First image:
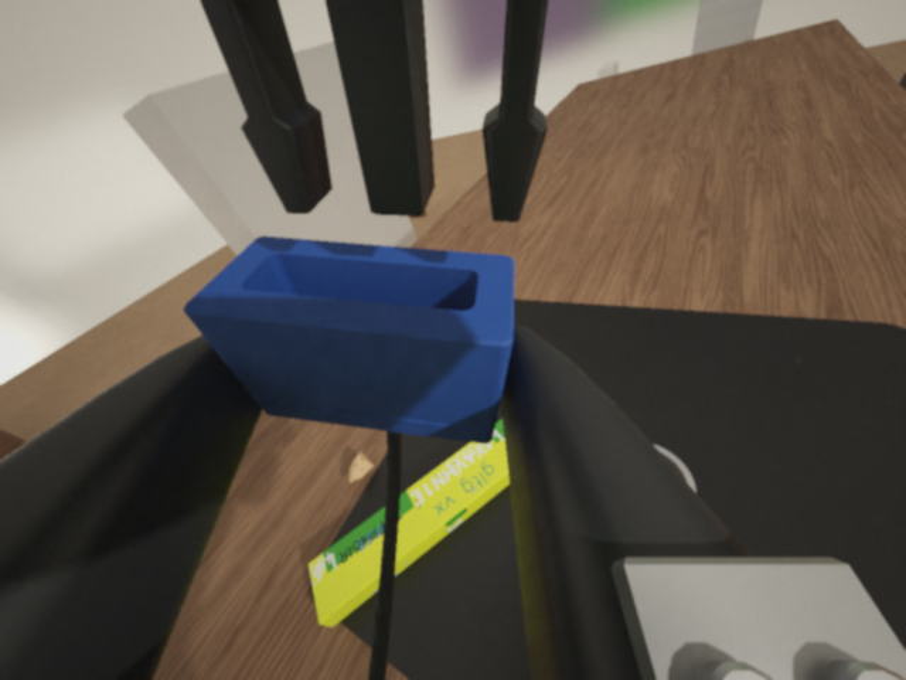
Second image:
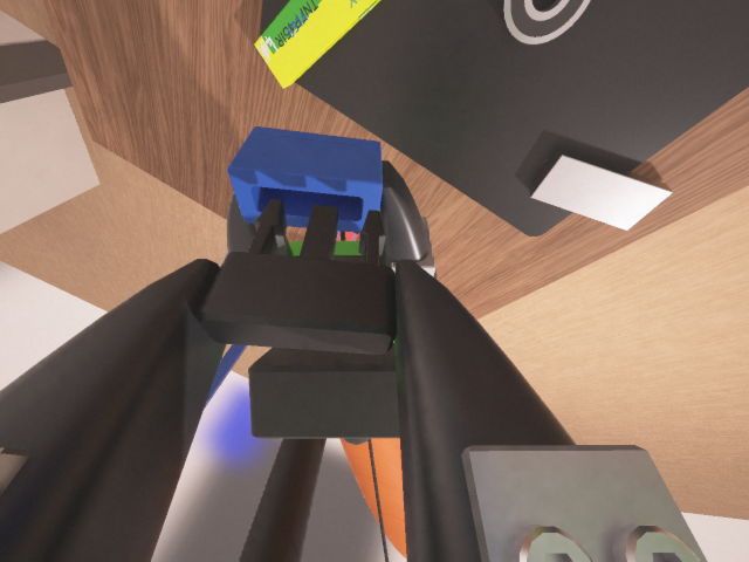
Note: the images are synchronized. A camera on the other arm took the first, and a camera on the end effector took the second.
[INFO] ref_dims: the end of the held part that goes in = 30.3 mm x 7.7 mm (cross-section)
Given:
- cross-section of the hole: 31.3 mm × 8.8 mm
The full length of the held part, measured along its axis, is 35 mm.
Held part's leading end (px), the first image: (405, 202)
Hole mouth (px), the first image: (362, 279)
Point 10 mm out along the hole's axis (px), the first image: (344, 207)
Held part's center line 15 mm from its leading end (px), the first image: (382, 31)
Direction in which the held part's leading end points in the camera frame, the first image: [0.02, 0.69, 0.73]
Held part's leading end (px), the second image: (326, 217)
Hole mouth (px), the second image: (309, 204)
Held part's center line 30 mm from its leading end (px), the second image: (304, 316)
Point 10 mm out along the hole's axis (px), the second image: (303, 227)
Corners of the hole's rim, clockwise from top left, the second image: (249, 185), (364, 197), (361, 221), (256, 212)
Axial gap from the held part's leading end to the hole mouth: 0.0093 m
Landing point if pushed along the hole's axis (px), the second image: (330, 196)
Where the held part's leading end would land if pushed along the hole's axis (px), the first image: (412, 268)
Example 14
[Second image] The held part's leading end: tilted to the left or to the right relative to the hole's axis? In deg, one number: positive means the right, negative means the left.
2
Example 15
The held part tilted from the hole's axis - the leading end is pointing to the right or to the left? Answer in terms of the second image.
Right
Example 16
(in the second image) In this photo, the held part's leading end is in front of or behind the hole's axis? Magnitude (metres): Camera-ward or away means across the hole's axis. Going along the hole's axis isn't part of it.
In front, 0.0048 m
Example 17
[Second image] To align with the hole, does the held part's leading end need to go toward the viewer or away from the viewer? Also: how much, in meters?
Away, 0.0048 m
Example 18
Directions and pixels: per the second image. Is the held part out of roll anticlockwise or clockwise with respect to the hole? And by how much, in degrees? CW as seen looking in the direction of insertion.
0°
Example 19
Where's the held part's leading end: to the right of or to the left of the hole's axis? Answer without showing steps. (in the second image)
Right
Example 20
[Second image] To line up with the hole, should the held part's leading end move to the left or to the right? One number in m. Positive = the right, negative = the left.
-0.0052
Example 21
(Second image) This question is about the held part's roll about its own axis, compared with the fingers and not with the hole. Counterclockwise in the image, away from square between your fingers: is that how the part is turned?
No
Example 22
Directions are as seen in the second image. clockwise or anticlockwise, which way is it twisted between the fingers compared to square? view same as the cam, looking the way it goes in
clockwise
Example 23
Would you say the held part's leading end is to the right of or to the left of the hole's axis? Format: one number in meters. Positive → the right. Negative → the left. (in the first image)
0.0070
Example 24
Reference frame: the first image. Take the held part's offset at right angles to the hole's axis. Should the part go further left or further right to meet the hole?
left
